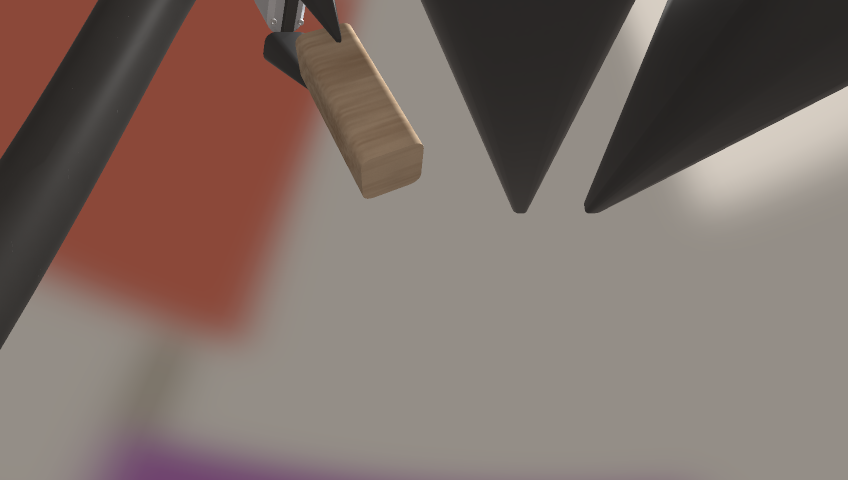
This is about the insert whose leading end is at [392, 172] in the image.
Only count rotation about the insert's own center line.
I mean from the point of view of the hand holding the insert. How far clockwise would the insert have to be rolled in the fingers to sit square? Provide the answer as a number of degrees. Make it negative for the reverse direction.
-18
